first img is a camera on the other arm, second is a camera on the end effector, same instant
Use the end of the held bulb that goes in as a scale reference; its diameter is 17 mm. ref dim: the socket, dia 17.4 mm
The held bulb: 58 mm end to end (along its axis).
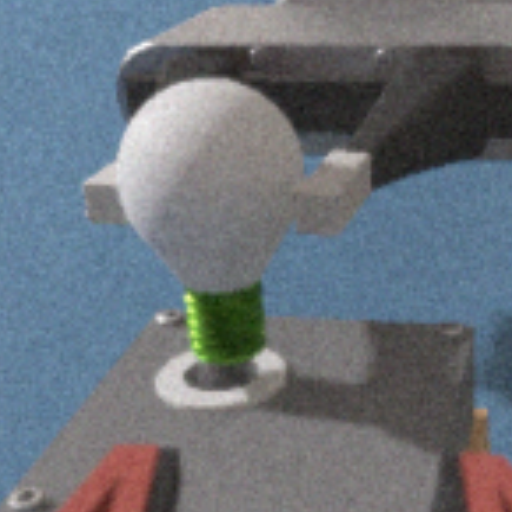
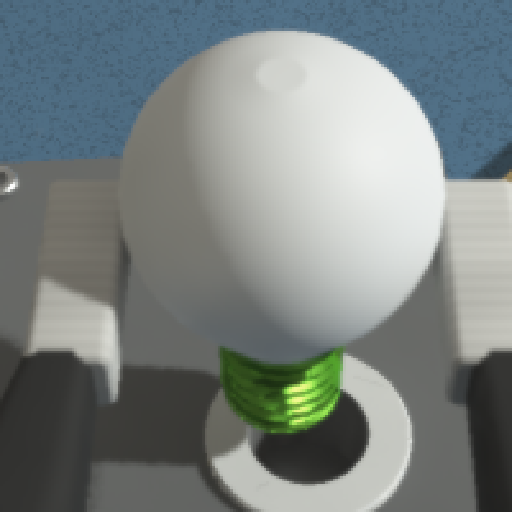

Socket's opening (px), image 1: (221, 372)
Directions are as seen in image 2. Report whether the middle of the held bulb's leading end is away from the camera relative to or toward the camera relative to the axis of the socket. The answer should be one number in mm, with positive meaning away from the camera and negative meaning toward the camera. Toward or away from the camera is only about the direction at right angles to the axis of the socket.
3
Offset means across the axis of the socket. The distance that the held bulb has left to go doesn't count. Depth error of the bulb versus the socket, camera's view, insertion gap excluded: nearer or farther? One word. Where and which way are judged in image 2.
farther
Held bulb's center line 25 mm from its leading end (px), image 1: (218, 240)
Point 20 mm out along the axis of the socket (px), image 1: (212, 290)
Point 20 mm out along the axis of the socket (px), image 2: (310, 347)
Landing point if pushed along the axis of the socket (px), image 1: (233, 380)
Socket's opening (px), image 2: (308, 430)
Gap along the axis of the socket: 8 mm
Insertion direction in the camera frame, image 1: [0.06, 0.90, 0.44]
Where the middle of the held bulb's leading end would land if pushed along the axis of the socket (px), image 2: (281, 414)
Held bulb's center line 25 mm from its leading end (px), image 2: (281, 270)
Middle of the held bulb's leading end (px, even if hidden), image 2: (281, 384)
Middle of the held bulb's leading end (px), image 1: (229, 348)
